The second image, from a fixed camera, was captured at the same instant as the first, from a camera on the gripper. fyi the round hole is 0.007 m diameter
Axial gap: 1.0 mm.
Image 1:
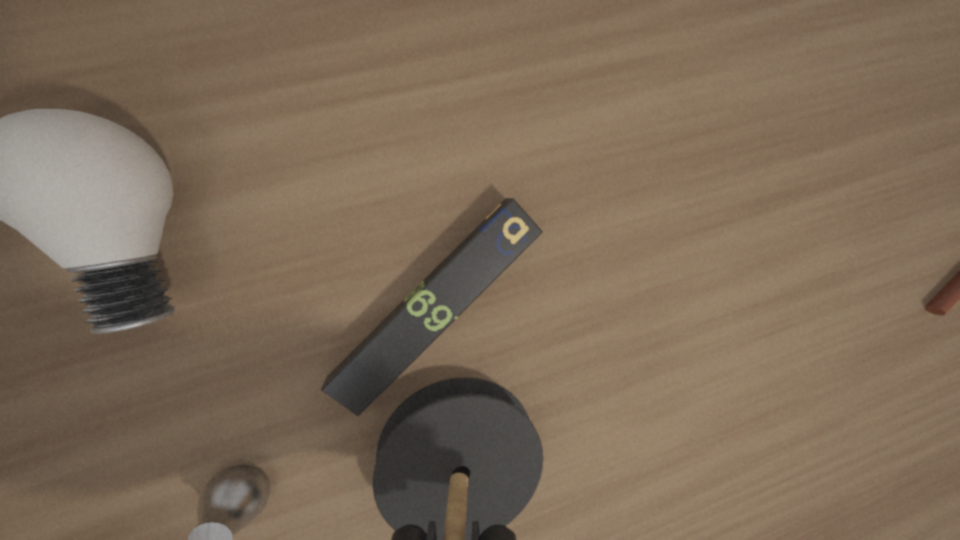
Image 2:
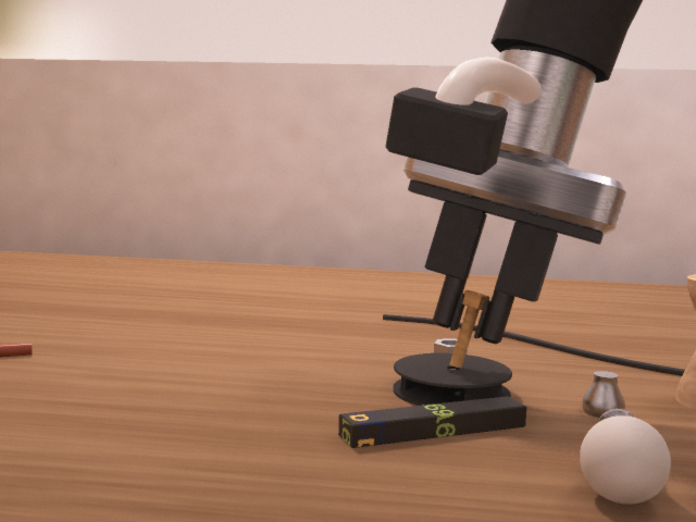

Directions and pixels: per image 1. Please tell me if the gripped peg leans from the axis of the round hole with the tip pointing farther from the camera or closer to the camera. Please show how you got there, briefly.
Tip at (459, 479)
10 mm back along its center line: (456, 507)
If it were straight, that would be at (463, 502)
The difference has a component of 3.4 px farther from the camera
At about 2.49 px/mm, that's 3.4 / 2.49 = 1.4 mm
Its tail end leans asin(1.4 / 10) = 8° that way, so its tip points closer to the camera
Final answer: Closer

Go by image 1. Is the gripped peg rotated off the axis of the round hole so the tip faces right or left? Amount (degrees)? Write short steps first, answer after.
Tip at (459, 479)
10 mm back along its center line: (456, 507)
If it were straight, that would be at (463, 502)
The difference has a component of 7.0 px left
At about 3.08 px/mm, that's 7.0 / 3.08 = 2.3 mm
Its tail end leans asin(2.3 / 10) = 13° that way, so its tip points right
Final answer: Right, 13 deg
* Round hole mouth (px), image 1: (460, 474)
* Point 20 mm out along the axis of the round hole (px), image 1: (469, 523)
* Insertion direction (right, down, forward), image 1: [-0.21, -0.19, 0.96]
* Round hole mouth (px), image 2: (453, 368)
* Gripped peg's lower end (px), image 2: (455, 365)
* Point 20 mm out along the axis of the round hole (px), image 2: (455, 331)
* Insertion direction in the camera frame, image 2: [-0.03, 0.99, 0.15]
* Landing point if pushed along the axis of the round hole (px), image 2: (455, 367)
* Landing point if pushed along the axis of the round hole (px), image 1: (458, 477)

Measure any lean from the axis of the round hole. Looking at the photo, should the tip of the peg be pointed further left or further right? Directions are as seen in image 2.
It should be pointed further right.

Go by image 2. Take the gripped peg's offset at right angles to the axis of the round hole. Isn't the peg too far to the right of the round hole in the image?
Yes

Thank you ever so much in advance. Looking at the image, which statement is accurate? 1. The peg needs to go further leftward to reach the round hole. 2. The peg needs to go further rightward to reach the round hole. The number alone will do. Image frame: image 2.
1
